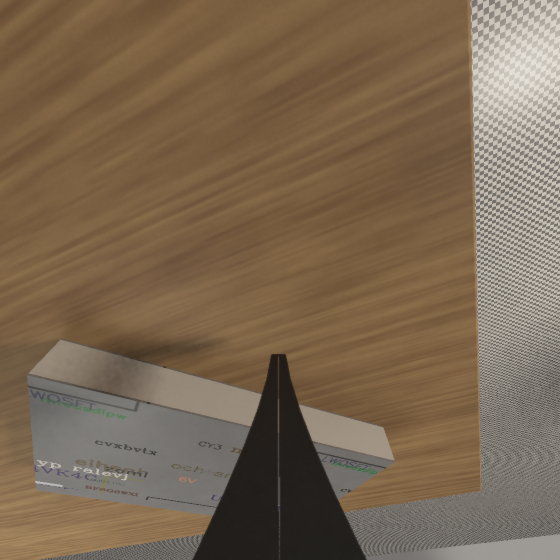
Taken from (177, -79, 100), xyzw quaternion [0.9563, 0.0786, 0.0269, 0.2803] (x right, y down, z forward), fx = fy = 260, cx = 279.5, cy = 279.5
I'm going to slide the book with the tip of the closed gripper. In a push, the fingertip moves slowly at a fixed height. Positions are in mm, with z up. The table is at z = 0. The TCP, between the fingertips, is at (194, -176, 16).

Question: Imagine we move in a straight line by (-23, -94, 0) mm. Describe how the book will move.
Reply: It slides along with almost no turn.
